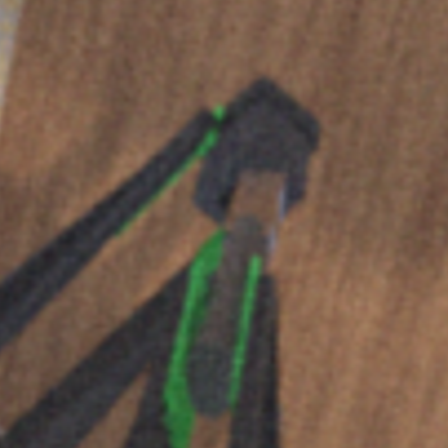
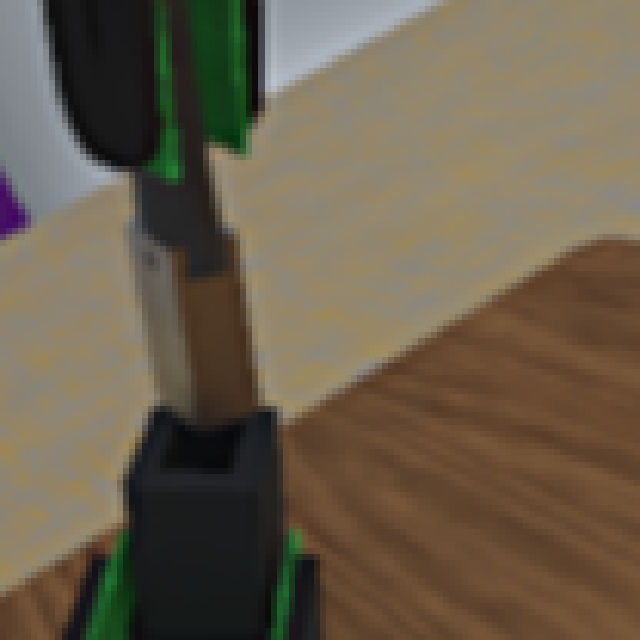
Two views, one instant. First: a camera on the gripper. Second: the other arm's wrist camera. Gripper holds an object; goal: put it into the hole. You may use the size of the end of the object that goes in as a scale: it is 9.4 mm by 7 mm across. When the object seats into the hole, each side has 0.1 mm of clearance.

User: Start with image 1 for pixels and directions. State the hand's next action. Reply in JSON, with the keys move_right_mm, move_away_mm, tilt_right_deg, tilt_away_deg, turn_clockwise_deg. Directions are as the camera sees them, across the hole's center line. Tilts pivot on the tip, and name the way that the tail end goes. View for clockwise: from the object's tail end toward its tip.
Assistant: {"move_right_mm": -2.2, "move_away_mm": 2.9, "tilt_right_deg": 3, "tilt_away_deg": 2, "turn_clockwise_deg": 38}

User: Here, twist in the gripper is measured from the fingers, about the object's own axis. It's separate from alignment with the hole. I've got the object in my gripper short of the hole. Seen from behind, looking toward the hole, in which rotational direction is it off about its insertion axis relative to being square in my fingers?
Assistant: Clockwise

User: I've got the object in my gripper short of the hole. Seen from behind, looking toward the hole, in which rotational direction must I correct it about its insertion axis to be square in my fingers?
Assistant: Counter-clockwise
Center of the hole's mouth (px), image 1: (248, 198)
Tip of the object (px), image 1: (262, 194)
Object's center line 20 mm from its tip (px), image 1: (243, 261)
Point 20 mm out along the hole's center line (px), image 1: (234, 269)
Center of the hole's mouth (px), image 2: (203, 445)
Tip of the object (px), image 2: (209, 404)
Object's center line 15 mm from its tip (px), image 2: (186, 267)
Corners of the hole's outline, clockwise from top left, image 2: (176, 418), (247, 420), (231, 473), (156, 471)
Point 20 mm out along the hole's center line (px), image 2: (185, 260)
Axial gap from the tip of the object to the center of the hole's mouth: 2.5 mm
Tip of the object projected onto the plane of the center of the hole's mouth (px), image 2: (211, 425)
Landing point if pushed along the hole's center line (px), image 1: (263, 186)

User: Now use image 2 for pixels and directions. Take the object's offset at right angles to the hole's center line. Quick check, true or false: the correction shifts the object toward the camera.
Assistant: True
